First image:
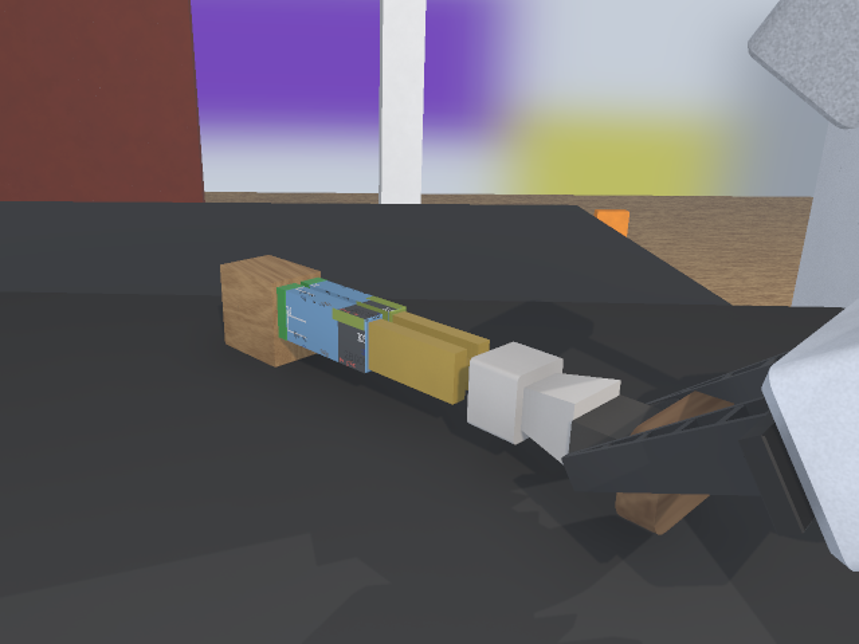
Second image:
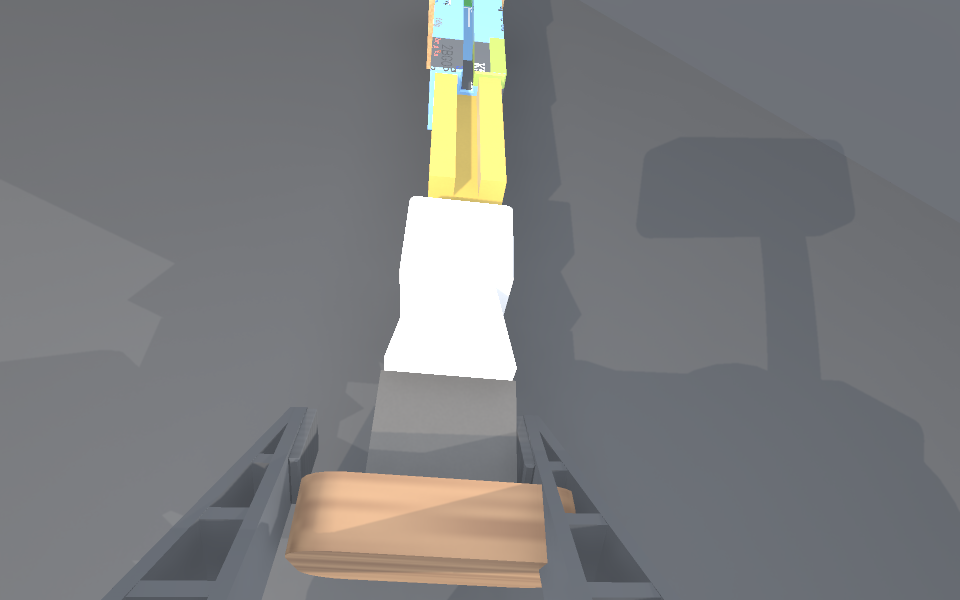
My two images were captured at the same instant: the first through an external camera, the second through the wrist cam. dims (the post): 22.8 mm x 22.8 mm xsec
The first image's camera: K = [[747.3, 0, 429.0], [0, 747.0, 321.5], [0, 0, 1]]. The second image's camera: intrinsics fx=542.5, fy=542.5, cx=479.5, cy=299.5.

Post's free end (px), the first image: (471, 371)
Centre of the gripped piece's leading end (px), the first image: (491, 381)
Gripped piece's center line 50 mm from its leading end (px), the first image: (596, 423)
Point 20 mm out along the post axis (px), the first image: (509, 386)
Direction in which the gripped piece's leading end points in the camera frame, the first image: [-0.71, -0.26, 0.66]
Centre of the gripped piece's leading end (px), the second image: (458, 235)
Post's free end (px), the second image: (464, 206)
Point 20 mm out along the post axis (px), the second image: (464, 256)
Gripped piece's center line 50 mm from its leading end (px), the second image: (447, 389)
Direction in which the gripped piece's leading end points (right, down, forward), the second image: [0.03, -0.82, 0.57]
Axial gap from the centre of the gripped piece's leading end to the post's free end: 12 mm
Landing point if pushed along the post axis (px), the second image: (458, 205)
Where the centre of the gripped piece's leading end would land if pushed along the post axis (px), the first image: (468, 373)
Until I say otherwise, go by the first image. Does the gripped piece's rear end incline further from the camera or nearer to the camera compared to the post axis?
Nearer
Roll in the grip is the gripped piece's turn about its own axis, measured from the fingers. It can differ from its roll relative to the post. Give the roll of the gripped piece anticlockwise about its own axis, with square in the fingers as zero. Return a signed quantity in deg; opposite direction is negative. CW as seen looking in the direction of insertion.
0
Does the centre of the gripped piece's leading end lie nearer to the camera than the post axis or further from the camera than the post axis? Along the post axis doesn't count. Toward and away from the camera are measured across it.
Nearer
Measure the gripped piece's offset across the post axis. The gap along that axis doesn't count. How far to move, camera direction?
2 mm away from the camera.
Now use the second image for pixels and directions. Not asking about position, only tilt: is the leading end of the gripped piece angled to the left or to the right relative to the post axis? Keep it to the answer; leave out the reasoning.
Right
